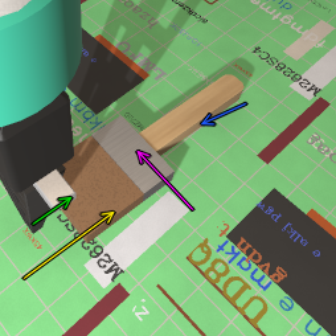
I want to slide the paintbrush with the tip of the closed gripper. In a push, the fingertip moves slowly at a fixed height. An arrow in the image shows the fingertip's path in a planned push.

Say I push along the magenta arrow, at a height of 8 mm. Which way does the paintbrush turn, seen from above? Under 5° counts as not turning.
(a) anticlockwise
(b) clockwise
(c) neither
c
